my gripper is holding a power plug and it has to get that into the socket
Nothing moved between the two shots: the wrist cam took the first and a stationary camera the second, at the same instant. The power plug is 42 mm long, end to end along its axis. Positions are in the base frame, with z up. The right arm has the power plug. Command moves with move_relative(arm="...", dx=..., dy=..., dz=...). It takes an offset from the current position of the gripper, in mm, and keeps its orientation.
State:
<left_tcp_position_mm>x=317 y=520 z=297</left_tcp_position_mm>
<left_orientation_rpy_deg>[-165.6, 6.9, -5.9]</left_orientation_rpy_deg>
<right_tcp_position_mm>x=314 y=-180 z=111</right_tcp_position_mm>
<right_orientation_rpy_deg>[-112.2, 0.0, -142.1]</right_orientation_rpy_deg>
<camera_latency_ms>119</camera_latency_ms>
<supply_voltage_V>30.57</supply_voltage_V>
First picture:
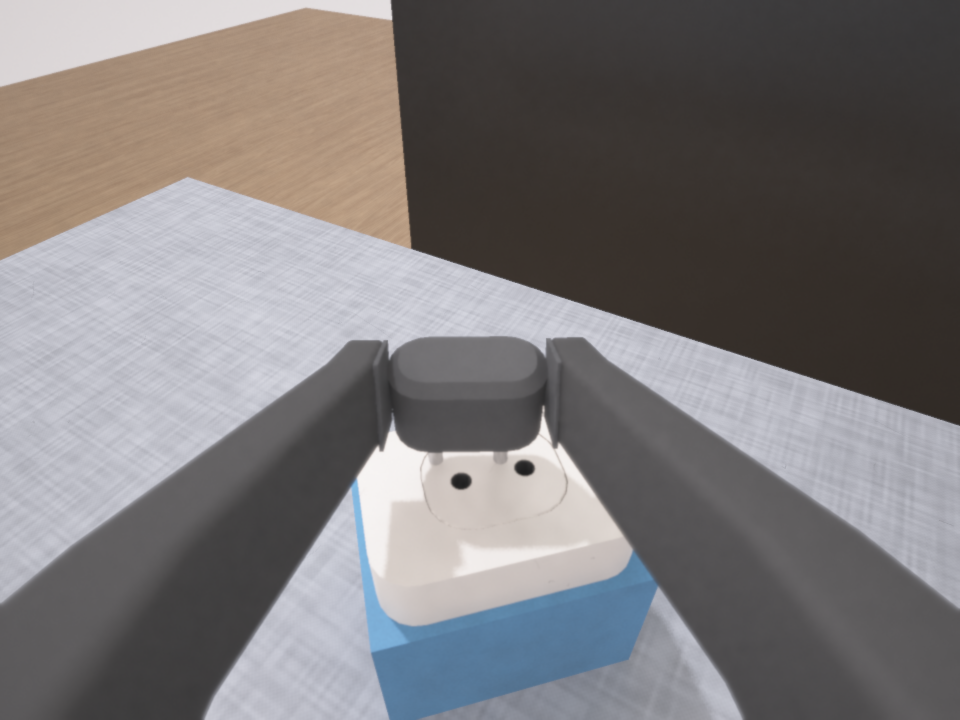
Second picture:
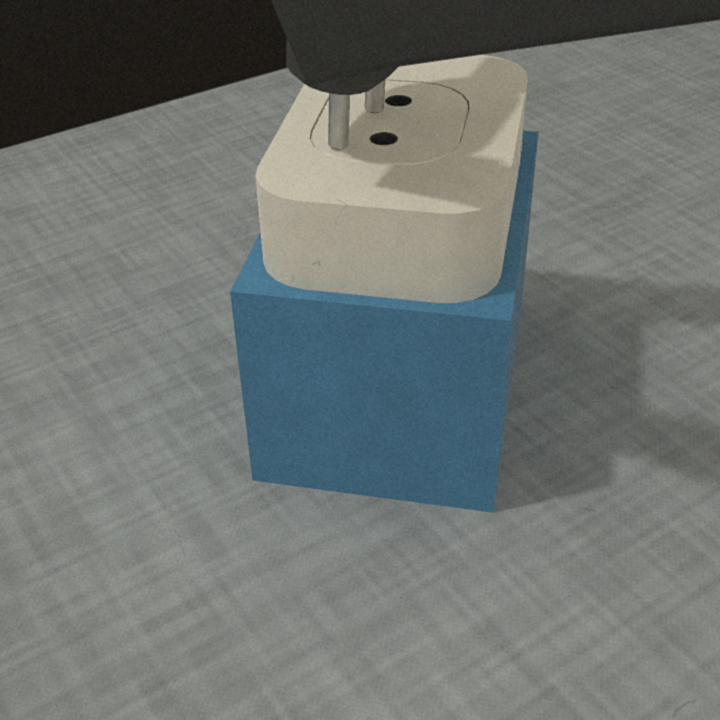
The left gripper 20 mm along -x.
move_relative(arm="left", dx=-20, dy=0, dz=0)

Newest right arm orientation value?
[-112.2, 0.0, -142.1]

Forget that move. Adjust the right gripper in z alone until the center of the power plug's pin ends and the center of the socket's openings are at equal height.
move_relative(arm="right", dx=0, dy=0, dz=0)
